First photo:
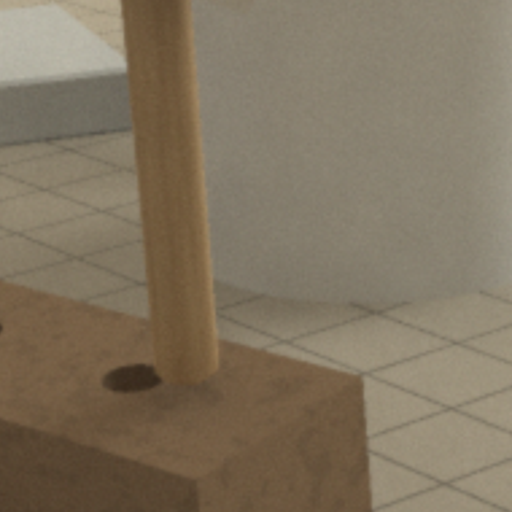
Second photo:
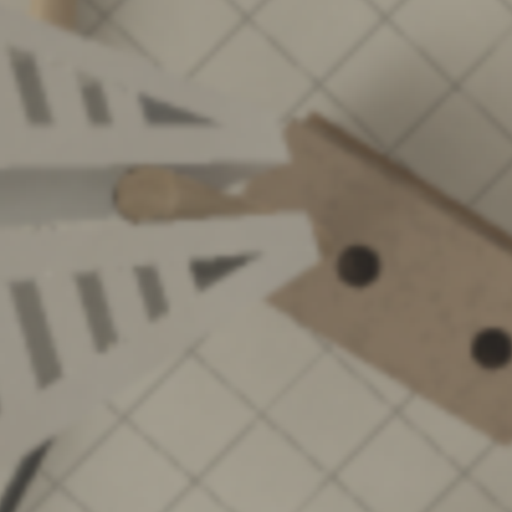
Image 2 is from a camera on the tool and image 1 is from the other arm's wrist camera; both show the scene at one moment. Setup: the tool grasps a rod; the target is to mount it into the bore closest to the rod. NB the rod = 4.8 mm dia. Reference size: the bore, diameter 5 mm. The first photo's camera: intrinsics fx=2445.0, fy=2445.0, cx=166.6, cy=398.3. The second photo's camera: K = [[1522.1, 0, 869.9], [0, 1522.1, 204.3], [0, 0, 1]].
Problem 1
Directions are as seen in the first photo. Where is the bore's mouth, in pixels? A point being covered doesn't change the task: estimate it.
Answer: [133, 378]

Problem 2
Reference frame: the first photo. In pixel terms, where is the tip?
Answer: [187, 371]

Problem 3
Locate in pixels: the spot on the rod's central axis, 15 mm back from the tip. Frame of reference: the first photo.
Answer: [172, 194]

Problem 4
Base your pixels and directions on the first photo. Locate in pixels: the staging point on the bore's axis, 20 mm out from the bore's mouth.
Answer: [104, 131]

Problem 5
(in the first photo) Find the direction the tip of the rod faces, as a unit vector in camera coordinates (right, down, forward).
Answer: [0.08, 0.84, 0.54]

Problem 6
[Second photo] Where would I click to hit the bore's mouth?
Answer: [358, 266]

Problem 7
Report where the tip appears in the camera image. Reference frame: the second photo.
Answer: [313, 246]

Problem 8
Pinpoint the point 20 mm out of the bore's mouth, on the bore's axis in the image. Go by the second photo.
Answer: [324, 278]

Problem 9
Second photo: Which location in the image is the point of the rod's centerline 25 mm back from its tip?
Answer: [249, 227]

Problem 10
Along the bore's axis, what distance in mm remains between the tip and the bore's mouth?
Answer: 2 mm

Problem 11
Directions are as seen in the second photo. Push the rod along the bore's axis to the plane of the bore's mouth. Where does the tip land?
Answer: [315, 245]

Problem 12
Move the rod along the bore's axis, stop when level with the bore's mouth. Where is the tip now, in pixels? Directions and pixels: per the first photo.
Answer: [189, 390]

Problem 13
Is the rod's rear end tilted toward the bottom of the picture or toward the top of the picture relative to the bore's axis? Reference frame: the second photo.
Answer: Up

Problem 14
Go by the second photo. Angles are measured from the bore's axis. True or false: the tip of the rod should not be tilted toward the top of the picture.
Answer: False

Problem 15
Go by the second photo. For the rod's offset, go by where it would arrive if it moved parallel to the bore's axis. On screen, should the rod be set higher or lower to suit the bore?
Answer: lower

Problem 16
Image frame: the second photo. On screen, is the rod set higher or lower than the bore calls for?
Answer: higher

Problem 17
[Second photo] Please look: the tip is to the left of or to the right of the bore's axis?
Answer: Left

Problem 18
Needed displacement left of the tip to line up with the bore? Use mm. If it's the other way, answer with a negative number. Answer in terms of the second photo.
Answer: -5

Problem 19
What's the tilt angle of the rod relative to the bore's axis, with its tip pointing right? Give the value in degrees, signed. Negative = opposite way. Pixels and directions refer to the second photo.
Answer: 2

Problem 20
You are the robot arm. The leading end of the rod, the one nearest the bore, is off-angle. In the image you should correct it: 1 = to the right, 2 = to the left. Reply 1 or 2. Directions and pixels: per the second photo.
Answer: 2

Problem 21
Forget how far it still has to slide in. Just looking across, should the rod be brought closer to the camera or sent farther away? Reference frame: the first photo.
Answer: farther away

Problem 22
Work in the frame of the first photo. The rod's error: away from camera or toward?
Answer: Toward the camera.
